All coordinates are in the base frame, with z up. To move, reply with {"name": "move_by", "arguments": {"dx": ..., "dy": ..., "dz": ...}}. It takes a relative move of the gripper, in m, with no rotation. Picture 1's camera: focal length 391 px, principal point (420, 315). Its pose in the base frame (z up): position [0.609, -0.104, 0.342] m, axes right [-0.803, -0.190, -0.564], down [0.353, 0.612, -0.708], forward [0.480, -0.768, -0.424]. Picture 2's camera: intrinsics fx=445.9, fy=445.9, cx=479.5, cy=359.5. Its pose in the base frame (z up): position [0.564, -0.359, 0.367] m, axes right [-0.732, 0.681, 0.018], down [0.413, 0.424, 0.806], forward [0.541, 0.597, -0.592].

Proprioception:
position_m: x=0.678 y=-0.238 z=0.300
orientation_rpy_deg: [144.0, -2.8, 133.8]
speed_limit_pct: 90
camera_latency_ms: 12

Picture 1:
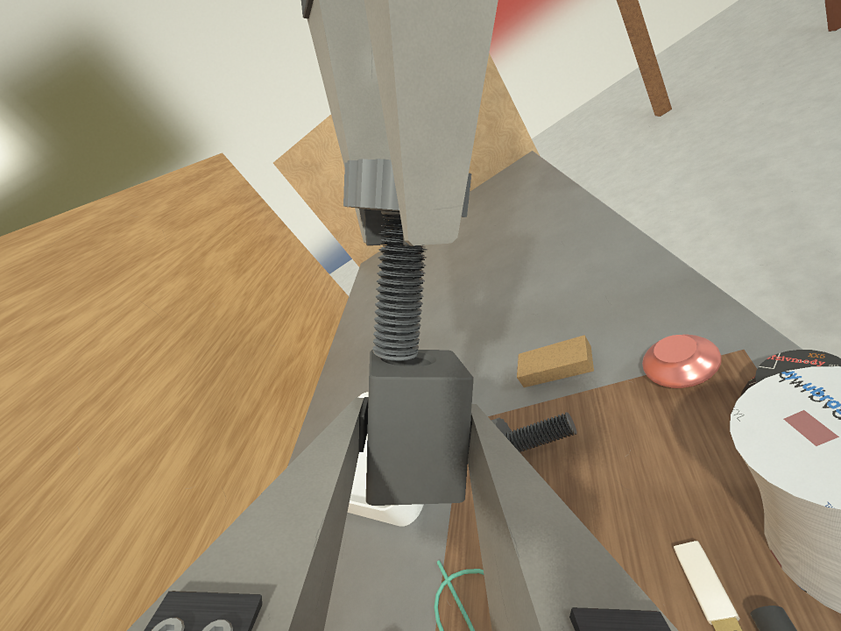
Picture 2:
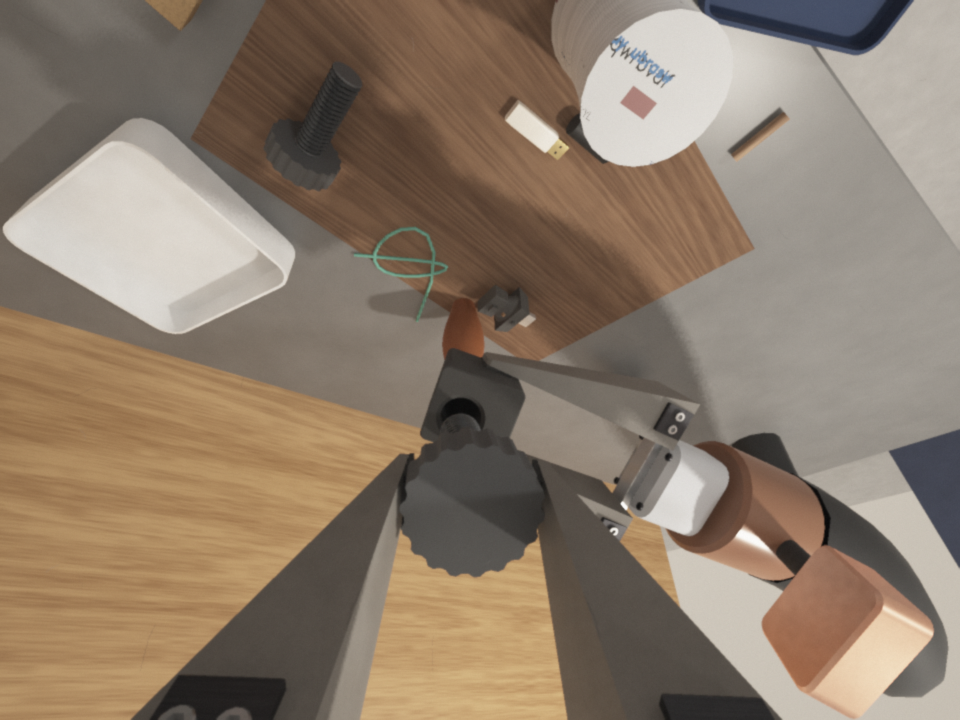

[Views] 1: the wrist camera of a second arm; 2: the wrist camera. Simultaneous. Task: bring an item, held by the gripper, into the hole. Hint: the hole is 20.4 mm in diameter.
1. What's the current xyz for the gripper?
x=0.678 y=-0.238 z=0.300
